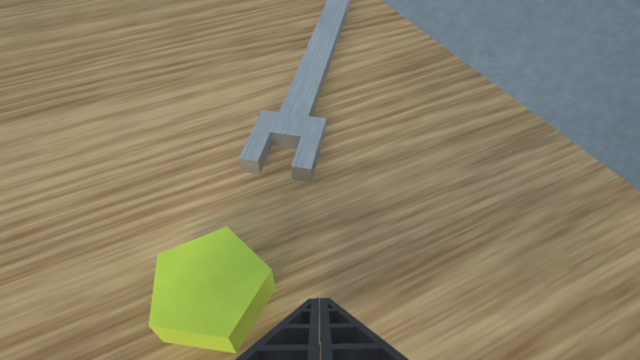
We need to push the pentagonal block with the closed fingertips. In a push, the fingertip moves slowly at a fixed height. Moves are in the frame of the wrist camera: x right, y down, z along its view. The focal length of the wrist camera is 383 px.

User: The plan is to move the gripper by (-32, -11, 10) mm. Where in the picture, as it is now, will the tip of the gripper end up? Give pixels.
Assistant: (244, 280)

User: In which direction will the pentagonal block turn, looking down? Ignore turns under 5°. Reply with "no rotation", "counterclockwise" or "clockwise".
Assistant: counterclockwise

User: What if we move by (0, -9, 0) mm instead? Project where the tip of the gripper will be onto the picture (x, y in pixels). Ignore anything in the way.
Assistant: (319, 290)

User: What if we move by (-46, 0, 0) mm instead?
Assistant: (204, 312)

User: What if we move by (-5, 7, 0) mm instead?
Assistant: (307, 331)
